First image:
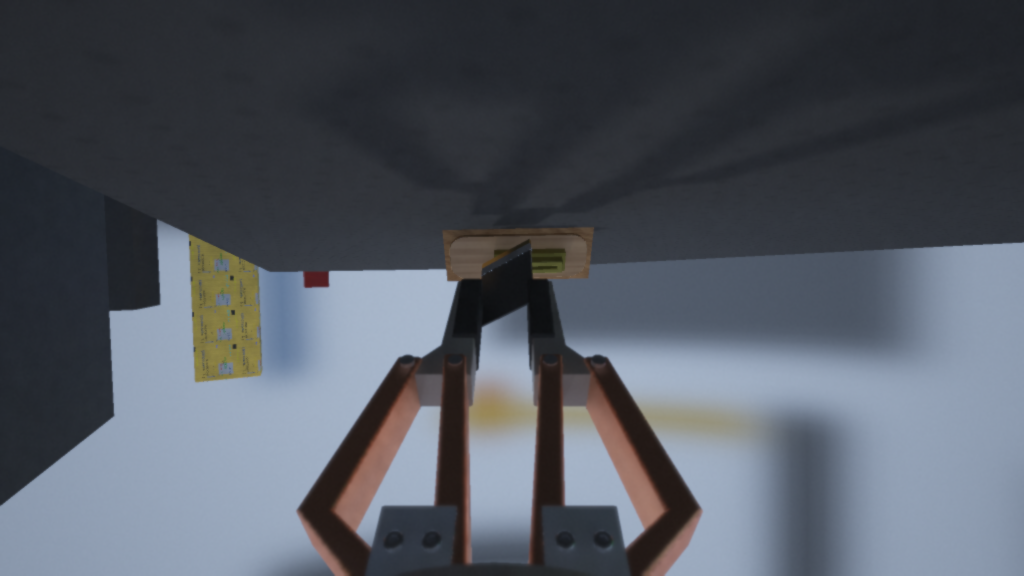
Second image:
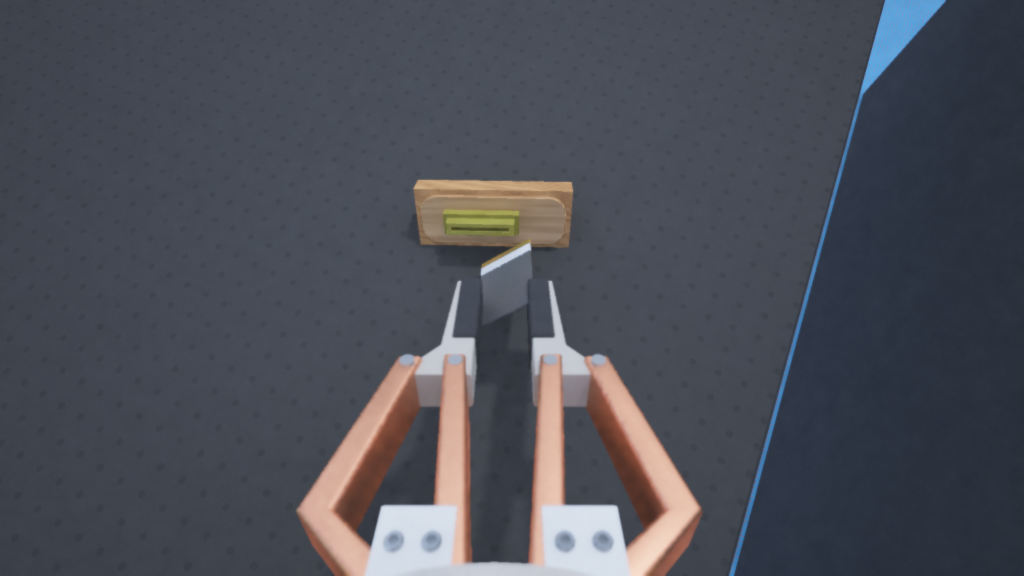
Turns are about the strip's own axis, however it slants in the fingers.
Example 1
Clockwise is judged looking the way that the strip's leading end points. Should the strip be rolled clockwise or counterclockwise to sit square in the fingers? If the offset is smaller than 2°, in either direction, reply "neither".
Clockwise

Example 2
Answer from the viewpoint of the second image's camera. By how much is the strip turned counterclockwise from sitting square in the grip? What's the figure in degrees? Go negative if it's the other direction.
32

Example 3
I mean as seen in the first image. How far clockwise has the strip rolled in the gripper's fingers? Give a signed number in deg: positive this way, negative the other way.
-32

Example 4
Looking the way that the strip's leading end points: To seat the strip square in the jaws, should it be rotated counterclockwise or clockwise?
Clockwise
